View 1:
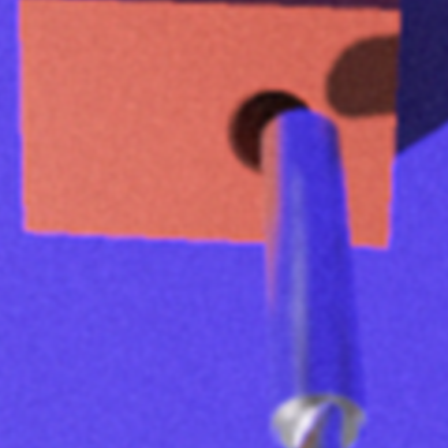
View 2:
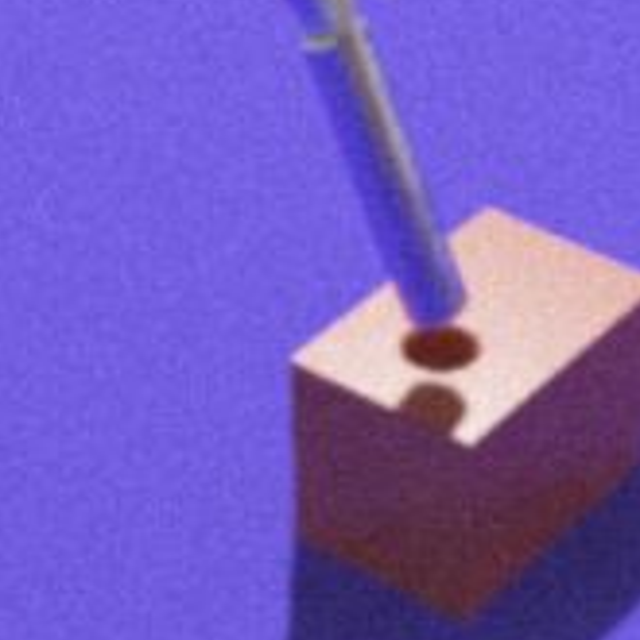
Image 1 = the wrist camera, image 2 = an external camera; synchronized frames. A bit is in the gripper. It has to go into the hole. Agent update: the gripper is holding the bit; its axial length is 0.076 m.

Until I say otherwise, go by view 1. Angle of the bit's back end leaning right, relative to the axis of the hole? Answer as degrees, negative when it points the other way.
6

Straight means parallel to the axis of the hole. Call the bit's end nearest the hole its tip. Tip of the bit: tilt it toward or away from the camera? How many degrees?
Away, 20°

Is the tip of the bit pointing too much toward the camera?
Yes

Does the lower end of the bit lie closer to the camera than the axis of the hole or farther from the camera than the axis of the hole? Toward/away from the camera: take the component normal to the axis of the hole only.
closer

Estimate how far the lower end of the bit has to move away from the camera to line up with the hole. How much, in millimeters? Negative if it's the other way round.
2.0

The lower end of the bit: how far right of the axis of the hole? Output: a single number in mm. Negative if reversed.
2.4
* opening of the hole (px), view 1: (275, 131)
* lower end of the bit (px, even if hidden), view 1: (301, 137)
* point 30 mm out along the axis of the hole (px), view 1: (255, 252)
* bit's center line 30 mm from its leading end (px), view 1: (316, 389)
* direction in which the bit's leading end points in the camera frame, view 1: [-0.04, -0.59, 0.81]
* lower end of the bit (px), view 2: (439, 314)
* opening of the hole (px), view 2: (440, 347)
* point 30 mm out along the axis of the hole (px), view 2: (445, 111)
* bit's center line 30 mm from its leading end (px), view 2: (345, 64)
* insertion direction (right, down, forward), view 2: [-0.03, 0.84, 0.55]
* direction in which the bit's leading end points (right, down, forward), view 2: [0.30, 0.87, 0.40]
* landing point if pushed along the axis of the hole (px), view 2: (438, 365)
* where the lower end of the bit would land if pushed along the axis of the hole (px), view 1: (303, 114)

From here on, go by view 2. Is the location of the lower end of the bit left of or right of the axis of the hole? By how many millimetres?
left, 0.1 mm

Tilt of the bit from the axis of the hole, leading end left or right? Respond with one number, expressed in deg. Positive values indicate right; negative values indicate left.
19

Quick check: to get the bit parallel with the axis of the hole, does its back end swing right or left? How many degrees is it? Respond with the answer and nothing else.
right, 19°
